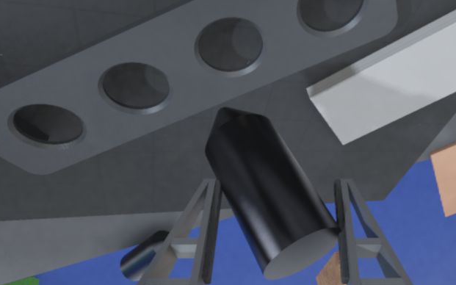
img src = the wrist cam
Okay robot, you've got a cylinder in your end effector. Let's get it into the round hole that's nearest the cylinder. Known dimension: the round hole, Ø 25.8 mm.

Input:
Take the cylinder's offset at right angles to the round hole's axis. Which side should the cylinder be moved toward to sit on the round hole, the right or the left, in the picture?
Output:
right
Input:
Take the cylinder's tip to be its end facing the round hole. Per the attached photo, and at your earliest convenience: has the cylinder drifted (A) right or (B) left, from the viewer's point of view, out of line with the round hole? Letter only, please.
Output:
B
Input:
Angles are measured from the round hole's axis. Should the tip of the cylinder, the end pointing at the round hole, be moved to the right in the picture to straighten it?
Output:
Yes
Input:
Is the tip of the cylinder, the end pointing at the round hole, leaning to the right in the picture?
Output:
No
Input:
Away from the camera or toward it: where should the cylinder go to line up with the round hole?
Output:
Away from it
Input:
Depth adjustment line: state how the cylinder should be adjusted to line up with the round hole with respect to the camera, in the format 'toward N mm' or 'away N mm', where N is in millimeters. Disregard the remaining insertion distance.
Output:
away 2.1 mm
